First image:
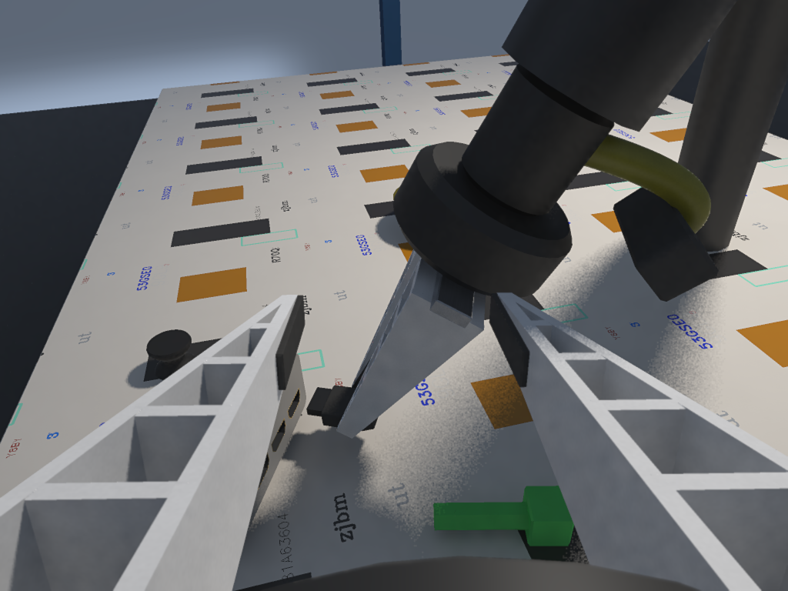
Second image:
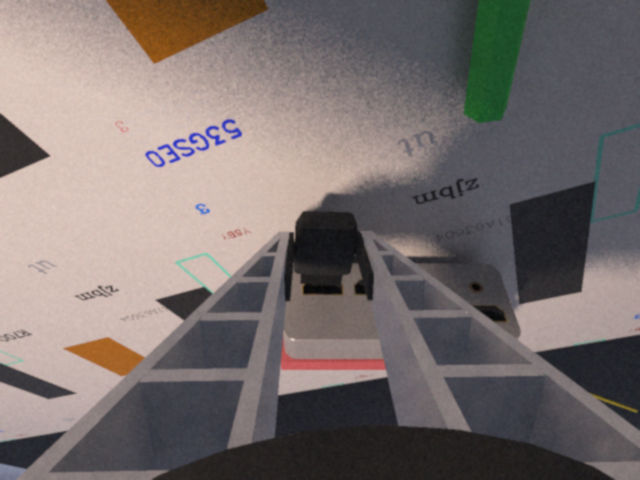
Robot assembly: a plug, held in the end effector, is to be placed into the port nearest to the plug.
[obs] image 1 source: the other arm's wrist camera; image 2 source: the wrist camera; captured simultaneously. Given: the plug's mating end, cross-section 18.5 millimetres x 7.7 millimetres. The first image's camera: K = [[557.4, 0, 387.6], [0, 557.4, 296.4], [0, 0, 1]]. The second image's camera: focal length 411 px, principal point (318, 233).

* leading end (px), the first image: (312, 402)
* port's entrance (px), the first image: (294, 404)
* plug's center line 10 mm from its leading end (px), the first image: (328, 404)
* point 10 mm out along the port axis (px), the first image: (310, 406)
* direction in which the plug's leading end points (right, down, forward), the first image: [-0.97, -0.09, 0.23]
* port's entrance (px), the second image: (322, 287)
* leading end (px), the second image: (320, 277)
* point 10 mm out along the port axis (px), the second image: (323, 275)
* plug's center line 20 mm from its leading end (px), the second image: (323, 251)
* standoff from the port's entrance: 11.1 mm
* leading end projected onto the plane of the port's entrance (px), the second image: (319, 290)
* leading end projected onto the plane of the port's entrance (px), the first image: (294, 400)
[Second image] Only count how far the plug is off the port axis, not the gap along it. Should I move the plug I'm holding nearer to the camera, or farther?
I should move it farther.
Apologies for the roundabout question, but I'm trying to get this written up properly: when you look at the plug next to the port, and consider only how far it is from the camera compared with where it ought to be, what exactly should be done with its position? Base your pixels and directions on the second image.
Move it farther from the camera
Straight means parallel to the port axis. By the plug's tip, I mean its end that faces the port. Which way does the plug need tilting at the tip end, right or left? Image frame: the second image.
Right
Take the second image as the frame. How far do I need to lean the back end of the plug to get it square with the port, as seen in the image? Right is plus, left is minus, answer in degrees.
-2°
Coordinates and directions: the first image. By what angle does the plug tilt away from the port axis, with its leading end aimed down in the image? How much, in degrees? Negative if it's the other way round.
-1
